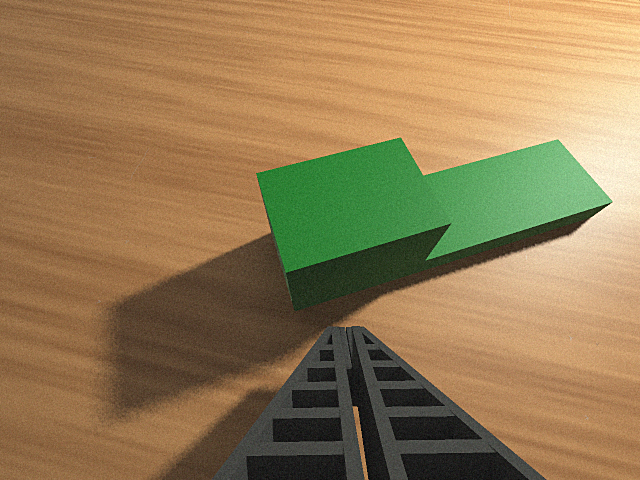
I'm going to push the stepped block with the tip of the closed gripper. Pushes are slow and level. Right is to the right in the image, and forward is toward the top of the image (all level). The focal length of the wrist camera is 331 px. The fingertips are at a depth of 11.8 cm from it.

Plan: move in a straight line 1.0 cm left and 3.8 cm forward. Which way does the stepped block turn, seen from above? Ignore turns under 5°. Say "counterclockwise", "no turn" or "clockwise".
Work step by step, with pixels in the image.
The push goes from [345, 343] to [317, 248].
In the image, it goes mostly up.
The center of mass is at [400, 218].
The push's line passes left of the center of mass.
Pushing up, left of the center of mass, turns it clockwise.
Answer: clockwise

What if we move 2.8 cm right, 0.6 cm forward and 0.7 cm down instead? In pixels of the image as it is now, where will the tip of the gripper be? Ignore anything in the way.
[416, 331]
